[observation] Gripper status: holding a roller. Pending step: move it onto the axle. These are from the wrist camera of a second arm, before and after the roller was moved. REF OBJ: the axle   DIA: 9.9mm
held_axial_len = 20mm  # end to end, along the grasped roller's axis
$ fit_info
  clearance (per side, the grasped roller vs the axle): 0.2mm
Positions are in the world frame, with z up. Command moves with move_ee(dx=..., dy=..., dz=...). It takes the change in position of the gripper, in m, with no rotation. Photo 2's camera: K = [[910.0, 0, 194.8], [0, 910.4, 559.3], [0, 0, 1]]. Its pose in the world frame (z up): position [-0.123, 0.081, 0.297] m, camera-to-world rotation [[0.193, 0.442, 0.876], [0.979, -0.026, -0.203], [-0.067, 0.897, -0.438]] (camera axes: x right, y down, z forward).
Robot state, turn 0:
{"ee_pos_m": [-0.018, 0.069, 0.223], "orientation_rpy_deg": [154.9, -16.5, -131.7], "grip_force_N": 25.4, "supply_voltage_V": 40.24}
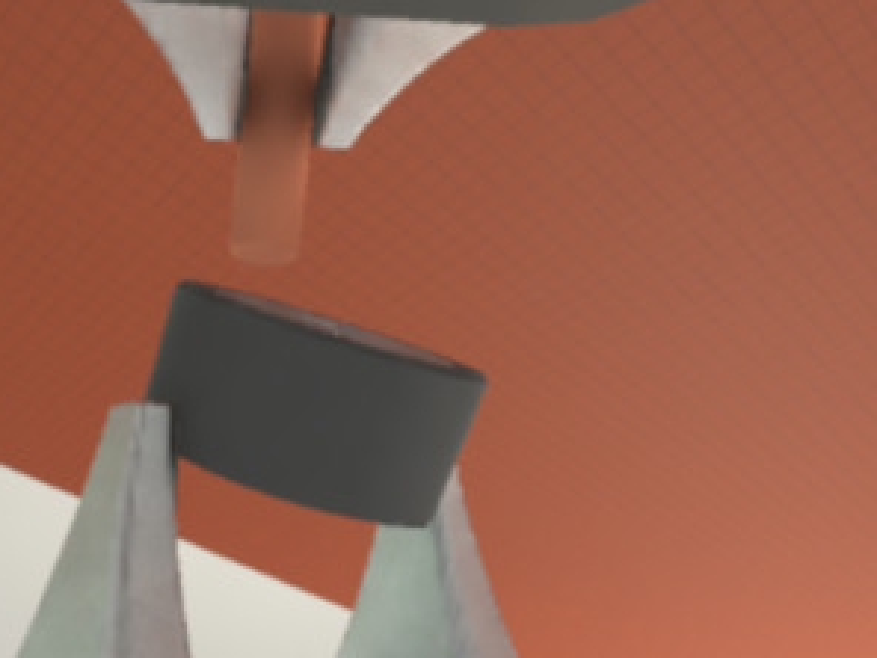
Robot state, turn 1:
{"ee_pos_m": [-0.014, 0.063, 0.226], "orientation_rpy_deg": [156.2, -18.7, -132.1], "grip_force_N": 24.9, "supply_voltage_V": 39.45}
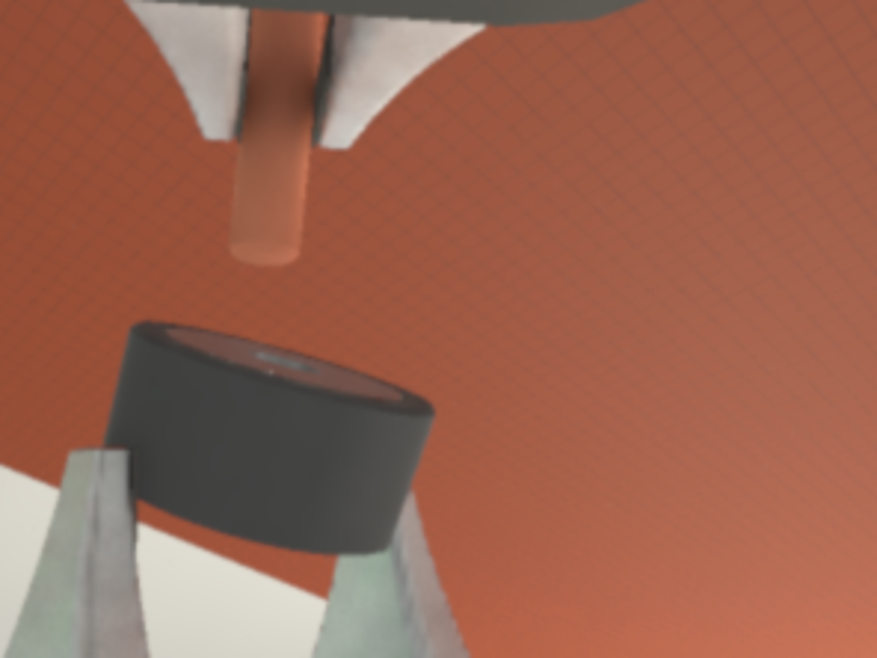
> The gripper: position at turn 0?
[-0.018, 0.069, 0.223]
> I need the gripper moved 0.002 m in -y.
move_ee(dx=0.000, dy=-0.002, dz=0.000)
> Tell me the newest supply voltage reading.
39.45 V
